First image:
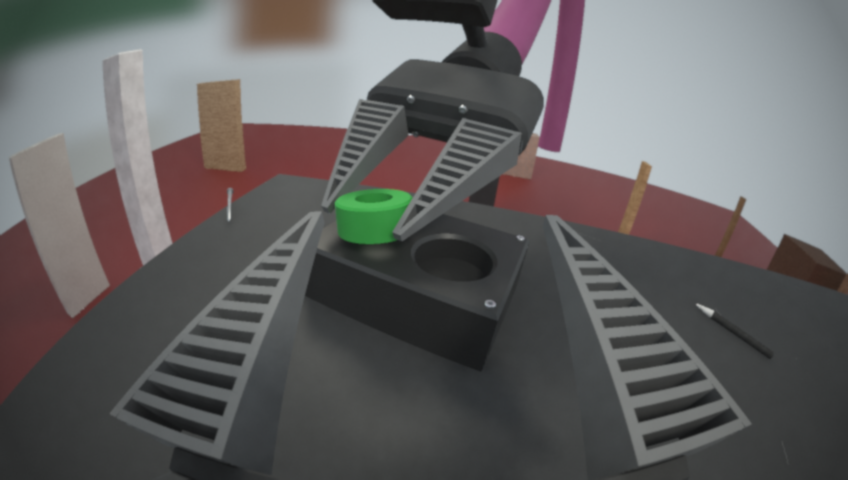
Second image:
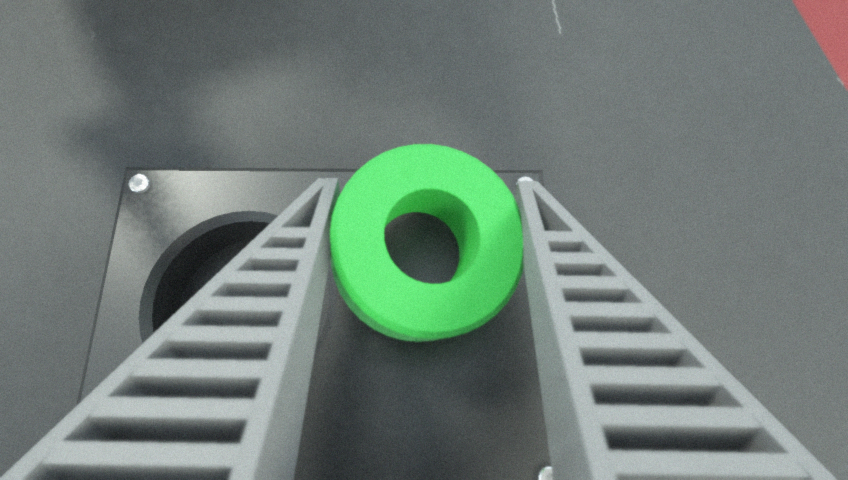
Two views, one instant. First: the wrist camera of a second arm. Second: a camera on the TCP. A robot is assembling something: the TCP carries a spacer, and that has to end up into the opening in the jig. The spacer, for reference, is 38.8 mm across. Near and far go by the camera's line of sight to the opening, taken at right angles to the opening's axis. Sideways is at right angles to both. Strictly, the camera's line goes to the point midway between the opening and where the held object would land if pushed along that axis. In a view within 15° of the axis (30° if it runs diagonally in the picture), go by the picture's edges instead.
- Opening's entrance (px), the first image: [454, 255]
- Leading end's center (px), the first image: [375, 229]
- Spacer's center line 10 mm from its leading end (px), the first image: [374, 210]
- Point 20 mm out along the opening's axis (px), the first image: [460, 219]
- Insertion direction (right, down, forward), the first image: [-0.10, 0.85, 0.51]
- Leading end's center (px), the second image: [418, 252]
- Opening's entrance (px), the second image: [238, 301]
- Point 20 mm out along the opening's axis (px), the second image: [205, 280]
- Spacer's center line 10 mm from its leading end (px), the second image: [426, 242]
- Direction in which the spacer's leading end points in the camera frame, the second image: [-0.18, 0.25, 0.95]
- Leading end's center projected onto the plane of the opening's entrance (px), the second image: [417, 260]
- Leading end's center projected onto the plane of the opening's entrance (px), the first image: [375, 239]
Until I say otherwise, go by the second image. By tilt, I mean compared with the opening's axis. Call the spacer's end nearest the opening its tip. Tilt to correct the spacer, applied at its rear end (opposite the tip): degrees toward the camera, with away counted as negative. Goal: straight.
-8.4°
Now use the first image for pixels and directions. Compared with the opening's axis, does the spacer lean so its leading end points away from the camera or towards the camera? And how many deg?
7.6° towards
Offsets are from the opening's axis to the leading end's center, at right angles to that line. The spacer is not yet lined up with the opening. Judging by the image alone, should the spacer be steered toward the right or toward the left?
Toward the right
